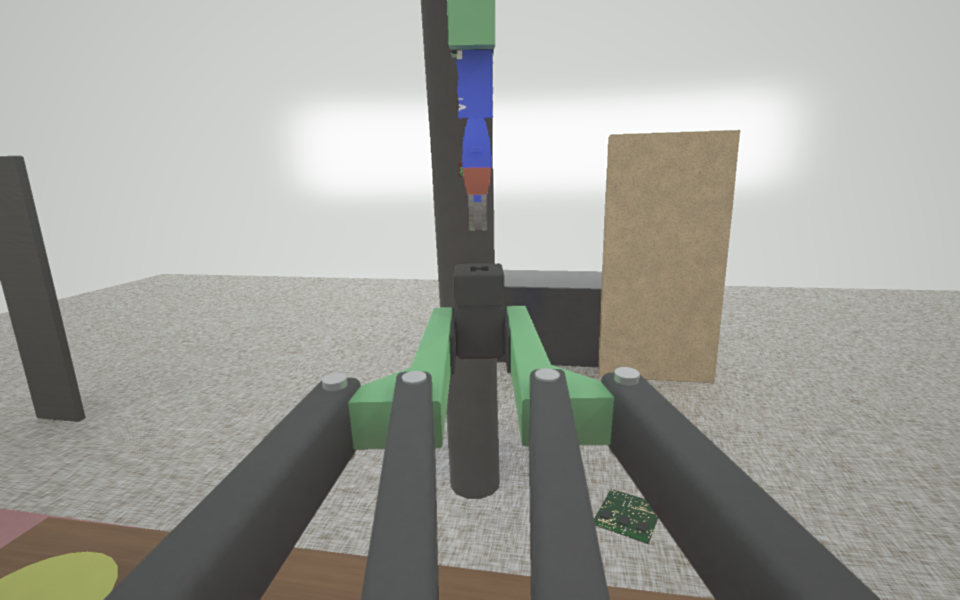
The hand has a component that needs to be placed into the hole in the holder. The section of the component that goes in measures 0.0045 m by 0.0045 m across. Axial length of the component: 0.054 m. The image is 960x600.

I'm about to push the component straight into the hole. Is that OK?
Yes. It's lined up and straight, so push it straight in.
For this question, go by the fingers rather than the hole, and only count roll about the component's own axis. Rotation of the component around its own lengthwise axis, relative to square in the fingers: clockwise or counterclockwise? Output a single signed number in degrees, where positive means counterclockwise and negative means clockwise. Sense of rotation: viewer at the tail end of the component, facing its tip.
0.0
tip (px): (478, 229)
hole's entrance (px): (478, 268)
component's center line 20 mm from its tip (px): (476, 149)
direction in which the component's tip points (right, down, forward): [0.02, 0.95, 0.30]
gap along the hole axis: 10.7 mm
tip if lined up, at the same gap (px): (478, 229)
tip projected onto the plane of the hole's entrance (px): (478, 268)
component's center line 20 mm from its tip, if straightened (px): (476, 149)
